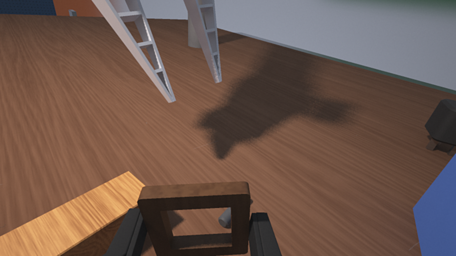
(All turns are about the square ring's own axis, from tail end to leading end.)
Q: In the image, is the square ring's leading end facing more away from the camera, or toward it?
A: Away

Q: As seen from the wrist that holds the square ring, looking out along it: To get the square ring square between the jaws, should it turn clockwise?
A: Yes

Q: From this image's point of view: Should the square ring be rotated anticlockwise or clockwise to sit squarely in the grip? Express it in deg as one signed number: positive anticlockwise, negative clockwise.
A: -8
